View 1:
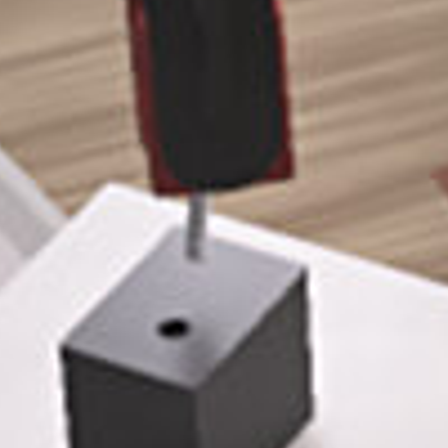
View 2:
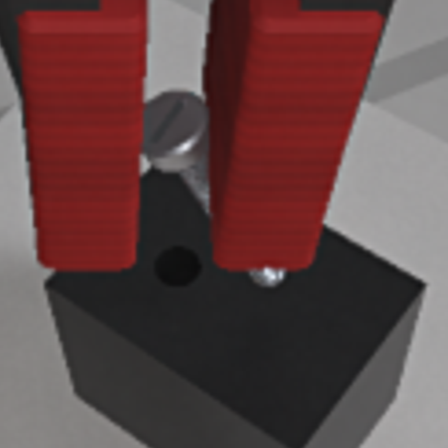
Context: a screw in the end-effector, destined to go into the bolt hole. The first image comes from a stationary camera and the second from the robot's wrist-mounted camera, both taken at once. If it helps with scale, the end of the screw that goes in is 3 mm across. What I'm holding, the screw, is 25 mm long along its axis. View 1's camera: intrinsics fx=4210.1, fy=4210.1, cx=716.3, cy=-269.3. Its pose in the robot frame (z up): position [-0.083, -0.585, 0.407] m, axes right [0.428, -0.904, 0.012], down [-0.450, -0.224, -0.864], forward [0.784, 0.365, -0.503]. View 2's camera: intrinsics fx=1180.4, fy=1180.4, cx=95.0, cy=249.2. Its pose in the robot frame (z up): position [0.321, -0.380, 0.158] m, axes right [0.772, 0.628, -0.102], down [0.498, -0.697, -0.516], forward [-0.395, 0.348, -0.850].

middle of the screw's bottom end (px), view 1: (196, 254)
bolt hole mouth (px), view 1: (173, 328)
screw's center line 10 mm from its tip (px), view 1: (198, 209)
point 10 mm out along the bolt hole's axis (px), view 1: (169, 267)
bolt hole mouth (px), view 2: (177, 266)
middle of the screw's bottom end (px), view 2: (268, 272)
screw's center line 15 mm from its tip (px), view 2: (214, 191)
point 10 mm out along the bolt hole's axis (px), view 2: (172, 209)
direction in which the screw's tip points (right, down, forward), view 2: [0.40, 0.44, 0.80]
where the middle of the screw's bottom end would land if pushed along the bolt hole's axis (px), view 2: (267, 302)
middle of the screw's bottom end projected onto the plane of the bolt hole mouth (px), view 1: (198, 286)

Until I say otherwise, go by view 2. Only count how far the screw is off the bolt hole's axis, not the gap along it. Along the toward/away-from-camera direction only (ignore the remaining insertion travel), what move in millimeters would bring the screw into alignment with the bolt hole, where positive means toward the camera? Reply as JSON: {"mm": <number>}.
{"mm": -4.0}

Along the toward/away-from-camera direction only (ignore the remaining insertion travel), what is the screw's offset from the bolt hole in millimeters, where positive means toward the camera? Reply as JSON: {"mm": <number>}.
{"mm": 4.0}

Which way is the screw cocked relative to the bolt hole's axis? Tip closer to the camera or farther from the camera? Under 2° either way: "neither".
farther

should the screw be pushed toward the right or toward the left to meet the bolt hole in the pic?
toward the left

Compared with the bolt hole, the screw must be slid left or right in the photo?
Left

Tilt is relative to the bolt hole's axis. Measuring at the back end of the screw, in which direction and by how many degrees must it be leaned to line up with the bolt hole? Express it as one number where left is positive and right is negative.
-17.6°

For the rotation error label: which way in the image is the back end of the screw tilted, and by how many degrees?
Left, 17.6°
